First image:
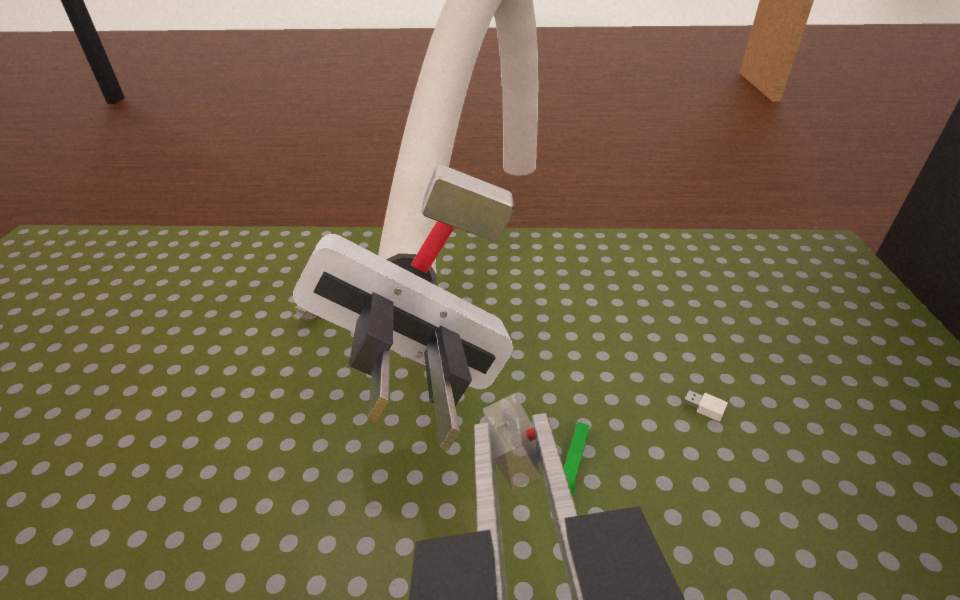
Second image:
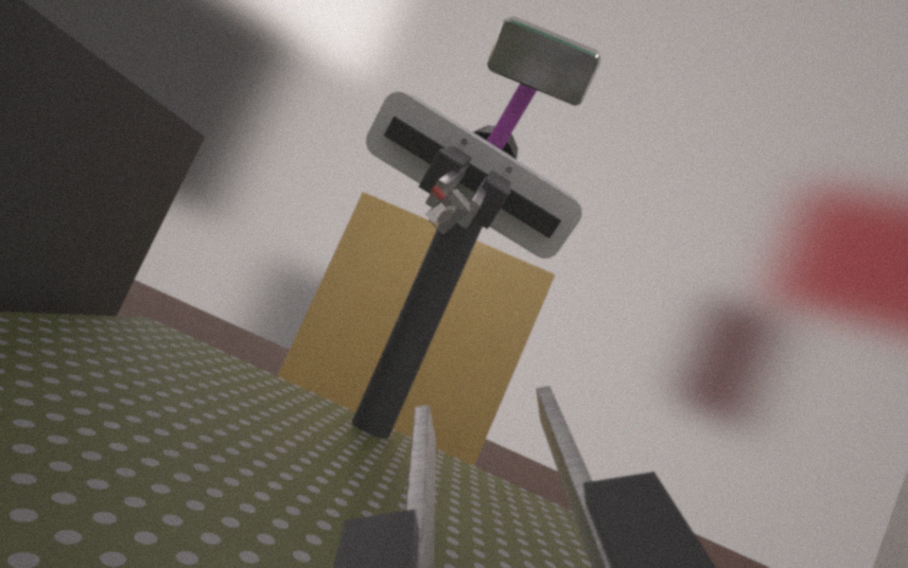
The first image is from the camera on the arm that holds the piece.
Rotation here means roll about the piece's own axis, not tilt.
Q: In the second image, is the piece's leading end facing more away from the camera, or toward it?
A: toward
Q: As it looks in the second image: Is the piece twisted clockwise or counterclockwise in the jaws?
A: clockwise
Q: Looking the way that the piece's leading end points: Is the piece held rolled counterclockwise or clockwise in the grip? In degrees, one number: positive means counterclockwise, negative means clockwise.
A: 18
